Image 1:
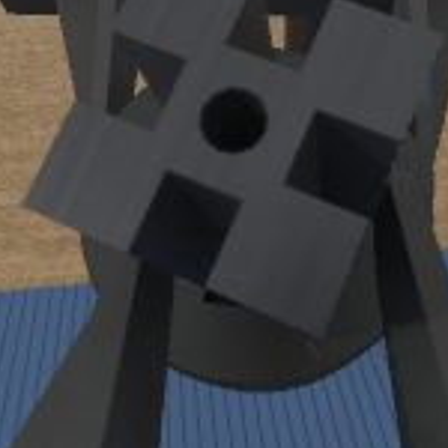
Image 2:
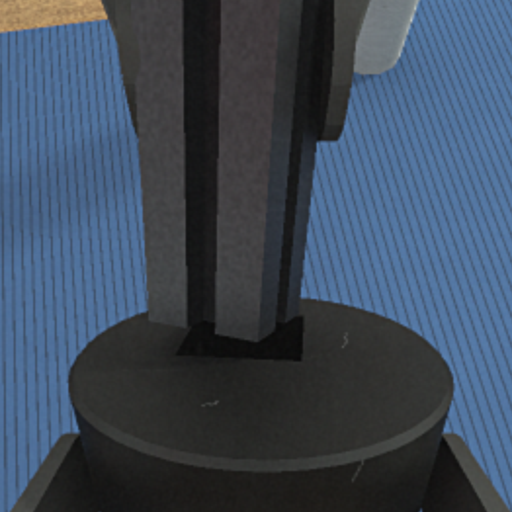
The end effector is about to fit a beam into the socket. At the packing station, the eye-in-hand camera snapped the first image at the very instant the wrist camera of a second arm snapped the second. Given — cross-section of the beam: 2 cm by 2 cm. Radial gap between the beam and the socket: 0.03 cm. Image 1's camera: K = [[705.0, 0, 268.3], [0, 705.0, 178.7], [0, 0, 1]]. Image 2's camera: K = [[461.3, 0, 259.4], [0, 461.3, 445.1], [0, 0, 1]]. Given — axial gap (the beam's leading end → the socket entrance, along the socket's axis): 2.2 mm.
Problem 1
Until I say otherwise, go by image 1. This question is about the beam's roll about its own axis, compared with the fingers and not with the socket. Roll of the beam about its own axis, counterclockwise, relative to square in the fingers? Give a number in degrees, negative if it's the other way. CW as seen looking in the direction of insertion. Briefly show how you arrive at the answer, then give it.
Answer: Across its tip, its midline runs from (266, 315) to (314, 202)
Square in the fingers, that would run from (292, 320) to (288, 198)
So it's rolled about 25° clockwise
=> -25
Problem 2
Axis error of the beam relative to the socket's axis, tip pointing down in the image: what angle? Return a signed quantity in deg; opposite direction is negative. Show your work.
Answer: Tip at (290, 258)
50 mm back along its center line: (265, 196)
If it were straight, that would be at (295, 154)
The difference has a component of 41.7 px down in the image
At about 9.99 px/mm, that's 41.7 / 9.99 = 4.2 mm
Its back end leans asin(4.2 / 50) = 5° that way, so its tip points up in the image
=> -5
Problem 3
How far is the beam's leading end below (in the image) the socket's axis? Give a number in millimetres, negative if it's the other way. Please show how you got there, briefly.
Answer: Tip at (290, 258), socket at (271, 247)
Gap along the axis ≈ 2.2 mm
Pushed straight in, it lands at (290, 260)
Its miss has a component of 13.2 px down in the image
Scale that way ≈ 5.9 px/mm
Offset = 13.2 / 5.9 = 2.2 mm
=> 2.2
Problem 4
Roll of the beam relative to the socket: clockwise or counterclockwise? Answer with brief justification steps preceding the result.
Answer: Across its tip, its midline runs from (266, 315) to (314, 202)
Matched to the socket, that would run from (284, 320) to (296, 198)
So it's rolled about 17° clockwise
=> clockwise
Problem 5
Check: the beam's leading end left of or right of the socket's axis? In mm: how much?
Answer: 3.1 mm right
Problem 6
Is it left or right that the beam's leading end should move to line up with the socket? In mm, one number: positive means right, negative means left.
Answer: -3.1
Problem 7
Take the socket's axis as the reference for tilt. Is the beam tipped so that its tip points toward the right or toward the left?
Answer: Its tip points toward the right.
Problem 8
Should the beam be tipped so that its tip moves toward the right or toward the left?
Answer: Its tip should move toward the left.
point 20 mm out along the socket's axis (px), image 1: (269, 217)
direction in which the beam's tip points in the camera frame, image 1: [0.08, 0.22, 0.97]
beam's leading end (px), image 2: (228, 317)
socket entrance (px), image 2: (245, 333)
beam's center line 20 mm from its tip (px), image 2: (232, 190)
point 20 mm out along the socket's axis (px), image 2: (244, 209)
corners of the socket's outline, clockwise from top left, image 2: (200, 311), (304, 316), (302, 361), (175, 355)
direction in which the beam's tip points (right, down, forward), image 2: [-0.07, 0.86, 0.51]
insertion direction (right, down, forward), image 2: [-0.01, 0.81, 0.58]
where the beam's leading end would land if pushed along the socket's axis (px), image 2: (228, 329)
